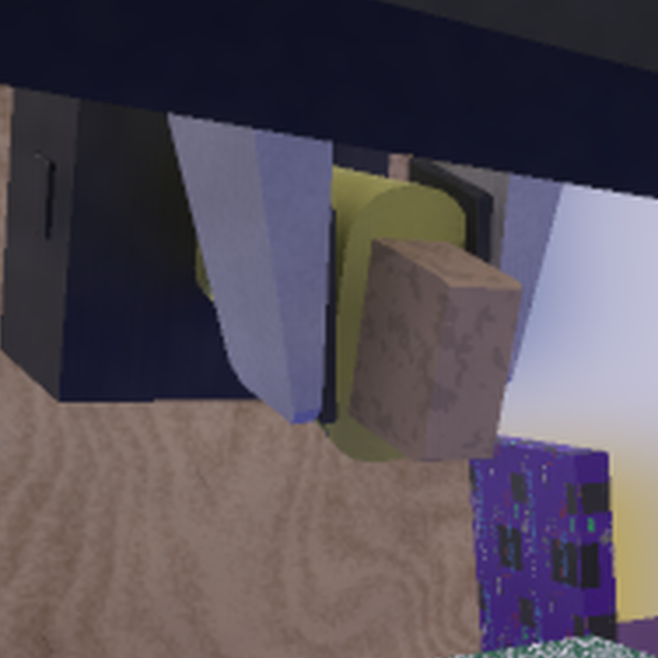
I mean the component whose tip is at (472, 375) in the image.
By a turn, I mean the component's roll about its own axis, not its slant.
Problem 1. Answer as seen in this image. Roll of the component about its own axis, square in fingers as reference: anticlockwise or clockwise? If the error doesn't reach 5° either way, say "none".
Clockwise

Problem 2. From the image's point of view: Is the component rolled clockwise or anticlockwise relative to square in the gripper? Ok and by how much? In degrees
8° clockwise

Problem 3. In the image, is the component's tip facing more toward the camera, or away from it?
Toward

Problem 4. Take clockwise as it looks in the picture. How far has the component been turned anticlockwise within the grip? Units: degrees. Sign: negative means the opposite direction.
-8
